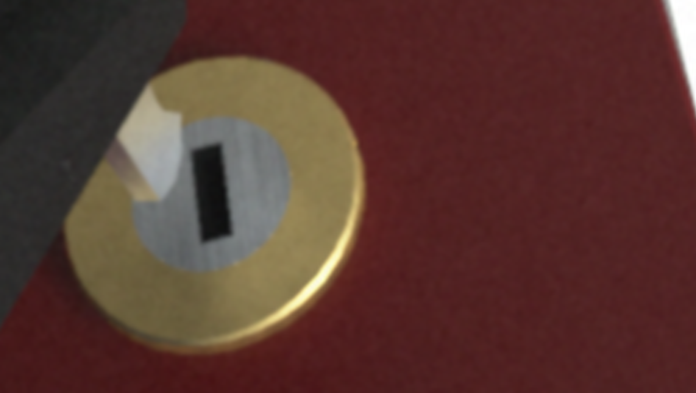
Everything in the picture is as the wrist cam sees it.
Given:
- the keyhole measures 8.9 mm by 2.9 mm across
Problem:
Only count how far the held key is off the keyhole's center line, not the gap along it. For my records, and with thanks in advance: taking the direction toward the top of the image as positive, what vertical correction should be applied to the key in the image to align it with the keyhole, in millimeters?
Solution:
+1 mm
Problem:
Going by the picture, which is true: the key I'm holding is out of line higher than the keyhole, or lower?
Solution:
lower
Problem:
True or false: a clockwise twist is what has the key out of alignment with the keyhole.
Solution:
True
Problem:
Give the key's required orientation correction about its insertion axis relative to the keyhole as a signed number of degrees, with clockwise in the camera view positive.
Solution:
-17.7°
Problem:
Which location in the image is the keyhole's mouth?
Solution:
(211, 192)
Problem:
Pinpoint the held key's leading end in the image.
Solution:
(166, 165)
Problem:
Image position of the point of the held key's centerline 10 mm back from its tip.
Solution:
(138, 121)
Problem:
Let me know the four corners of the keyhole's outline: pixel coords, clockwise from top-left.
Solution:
(190, 150), (222, 142), (233, 235), (200, 244)
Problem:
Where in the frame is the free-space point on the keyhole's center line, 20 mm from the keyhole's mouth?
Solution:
(160, 107)
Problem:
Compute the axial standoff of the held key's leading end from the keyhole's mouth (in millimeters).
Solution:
8 mm
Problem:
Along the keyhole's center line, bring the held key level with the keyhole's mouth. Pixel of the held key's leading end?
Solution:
(187, 198)
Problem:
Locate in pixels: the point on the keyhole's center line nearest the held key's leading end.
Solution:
(191, 158)
